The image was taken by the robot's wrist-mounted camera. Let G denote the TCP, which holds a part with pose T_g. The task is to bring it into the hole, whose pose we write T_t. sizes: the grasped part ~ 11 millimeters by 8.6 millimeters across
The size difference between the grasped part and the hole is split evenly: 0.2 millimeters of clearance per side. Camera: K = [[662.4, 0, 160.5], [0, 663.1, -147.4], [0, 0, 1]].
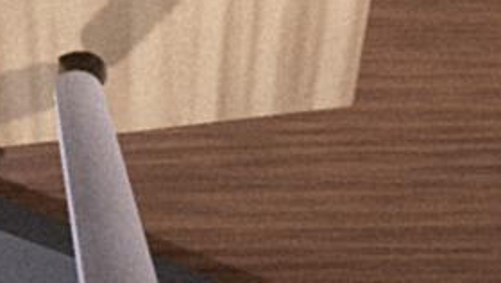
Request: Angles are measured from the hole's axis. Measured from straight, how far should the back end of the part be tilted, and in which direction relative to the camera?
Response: 11°, away from the camera

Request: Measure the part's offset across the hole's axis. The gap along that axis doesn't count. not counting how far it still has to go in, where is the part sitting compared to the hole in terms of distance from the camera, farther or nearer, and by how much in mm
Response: nearer, 0.9 mm

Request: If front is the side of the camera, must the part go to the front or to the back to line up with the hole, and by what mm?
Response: To the back, 0.9 mm.

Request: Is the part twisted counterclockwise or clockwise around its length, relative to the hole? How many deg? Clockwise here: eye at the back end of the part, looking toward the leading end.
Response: counterclockwise, 1°

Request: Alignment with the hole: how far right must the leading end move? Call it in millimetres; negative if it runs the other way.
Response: 1.0

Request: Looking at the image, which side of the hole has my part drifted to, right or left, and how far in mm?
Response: Left, 1.0 mm

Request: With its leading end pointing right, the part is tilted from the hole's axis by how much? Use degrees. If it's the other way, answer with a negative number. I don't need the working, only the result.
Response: -4

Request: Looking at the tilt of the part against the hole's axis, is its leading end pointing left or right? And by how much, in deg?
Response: left, 4°
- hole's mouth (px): (76,76)
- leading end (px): (73,99)
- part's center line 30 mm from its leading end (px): (97,222)
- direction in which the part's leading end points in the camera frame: [-0.23, -0.19, 0.95]
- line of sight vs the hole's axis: 41°
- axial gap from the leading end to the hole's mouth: 7.0 mm
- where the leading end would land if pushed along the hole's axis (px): (70,72)
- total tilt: 11°
